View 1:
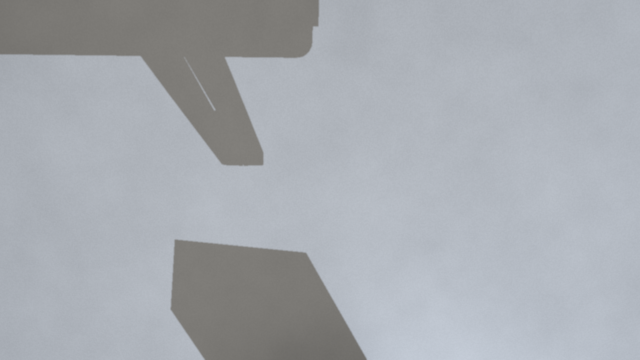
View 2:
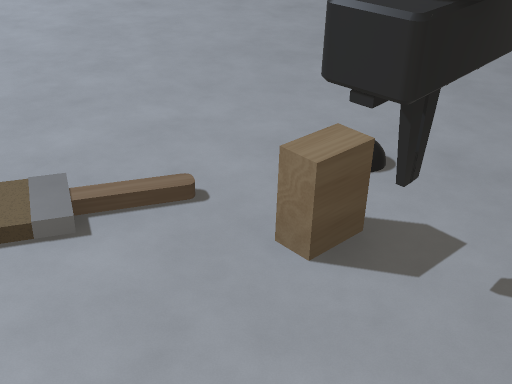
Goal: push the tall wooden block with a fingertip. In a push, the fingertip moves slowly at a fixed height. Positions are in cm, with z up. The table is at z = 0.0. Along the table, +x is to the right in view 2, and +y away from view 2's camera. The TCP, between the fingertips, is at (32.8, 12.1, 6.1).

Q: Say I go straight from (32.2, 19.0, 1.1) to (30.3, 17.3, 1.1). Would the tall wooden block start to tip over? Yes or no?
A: No
